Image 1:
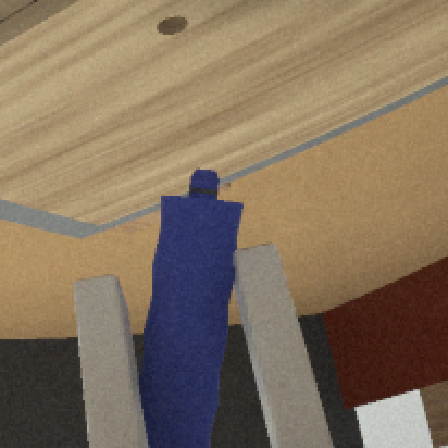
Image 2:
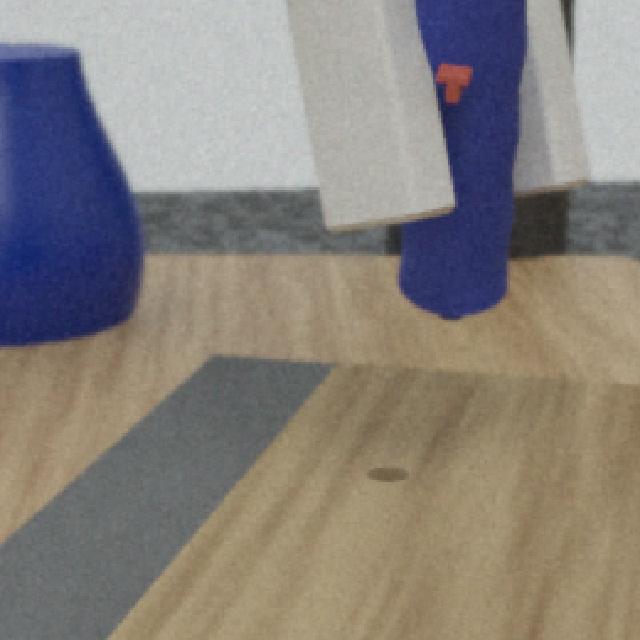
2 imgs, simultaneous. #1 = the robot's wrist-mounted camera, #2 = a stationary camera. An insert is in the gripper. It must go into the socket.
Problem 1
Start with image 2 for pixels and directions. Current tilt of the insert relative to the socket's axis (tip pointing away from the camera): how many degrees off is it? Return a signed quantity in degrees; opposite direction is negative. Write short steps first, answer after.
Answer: If it were straight, the insert would be seen about 75° from end-on
It's seen about 51° from end-on
Its tail end leans 75 - 51 = 24° nearer to the camera, so its tip points further from the camera
Answer: +24

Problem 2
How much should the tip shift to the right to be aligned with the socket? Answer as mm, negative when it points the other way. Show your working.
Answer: Tip at [451, 312], socket at [387, 474]
Gap along the axis ≈ 22.4 mm
Pushed straight in, it lands at [446, 491]
Its miss has a component of 58.6 px to the right
Scale that way ≈ 8.1 px/mm
Offset = 58.6 / 8.1 = 7.2 mm
Answer: -7.2

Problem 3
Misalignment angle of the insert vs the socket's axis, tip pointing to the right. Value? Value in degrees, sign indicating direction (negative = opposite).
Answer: -1

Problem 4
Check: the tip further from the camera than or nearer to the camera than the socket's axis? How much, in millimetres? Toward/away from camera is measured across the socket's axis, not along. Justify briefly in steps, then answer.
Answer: Image 2: tip at [451, 312], socket at [387, 474]
Image 1: tip at [205, 170], socket at [172, 25]
Let g be the gap along the axis, d the offset away from image 2's camera, and s the offset to the right in image 2
s ≈ 7.2 mm
In image 2 it looks 19.1 mm out along the axis: 0.94 g + 0.35 d - 0.01 s = 19.1
In image 1 it looks 0.0 mm across the axis (right is positive): 0.81 d + 0.59 s = 0.0
Solving: g = 22.3 mm, d = -5.2 mm
Answer: 5.2 mm nearer
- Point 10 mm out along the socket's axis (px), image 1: [184, 78]
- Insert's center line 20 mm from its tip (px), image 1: [191, 294]
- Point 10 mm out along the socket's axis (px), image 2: [389, 397]
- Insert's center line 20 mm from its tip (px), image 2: [459, 174]
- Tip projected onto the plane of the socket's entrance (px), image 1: [178, 52]
